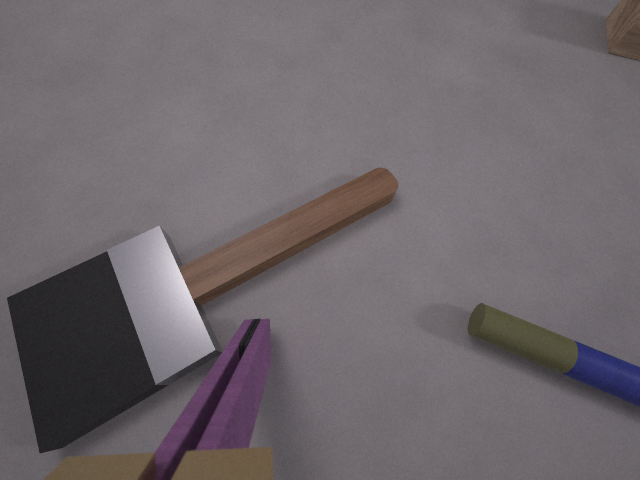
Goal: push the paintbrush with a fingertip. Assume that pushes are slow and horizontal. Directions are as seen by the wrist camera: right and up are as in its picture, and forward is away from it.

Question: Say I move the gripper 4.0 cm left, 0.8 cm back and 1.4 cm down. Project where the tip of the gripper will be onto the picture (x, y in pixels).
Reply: (161, 379)

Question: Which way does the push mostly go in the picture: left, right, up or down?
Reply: left

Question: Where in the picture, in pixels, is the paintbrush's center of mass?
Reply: (185, 289)

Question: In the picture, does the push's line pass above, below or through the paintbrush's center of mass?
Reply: Below it

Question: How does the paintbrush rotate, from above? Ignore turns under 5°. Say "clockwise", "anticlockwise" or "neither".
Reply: clockwise

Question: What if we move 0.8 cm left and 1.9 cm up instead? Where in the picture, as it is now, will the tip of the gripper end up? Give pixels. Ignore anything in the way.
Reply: (239, 298)

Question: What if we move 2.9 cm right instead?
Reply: (322, 341)

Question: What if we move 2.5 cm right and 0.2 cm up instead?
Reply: (311, 335)
